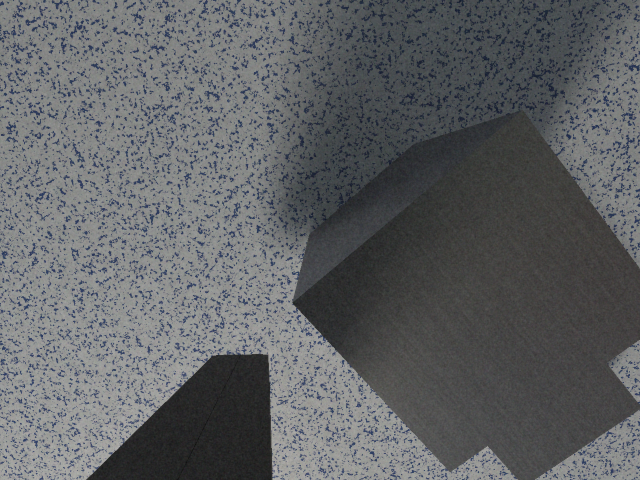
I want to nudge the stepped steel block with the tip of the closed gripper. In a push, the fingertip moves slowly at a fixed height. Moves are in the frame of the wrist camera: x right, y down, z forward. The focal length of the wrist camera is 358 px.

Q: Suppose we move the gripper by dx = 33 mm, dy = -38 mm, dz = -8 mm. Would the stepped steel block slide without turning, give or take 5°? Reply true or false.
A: false
